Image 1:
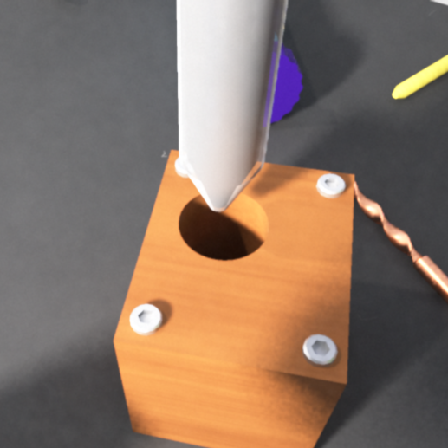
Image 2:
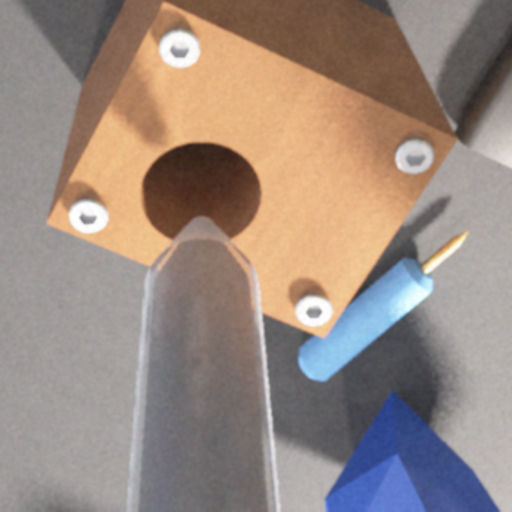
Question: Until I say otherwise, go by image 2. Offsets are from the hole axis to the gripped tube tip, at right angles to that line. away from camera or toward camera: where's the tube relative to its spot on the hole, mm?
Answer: away from camera, 1.4 mm
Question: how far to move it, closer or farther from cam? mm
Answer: closer, 1.4 mm
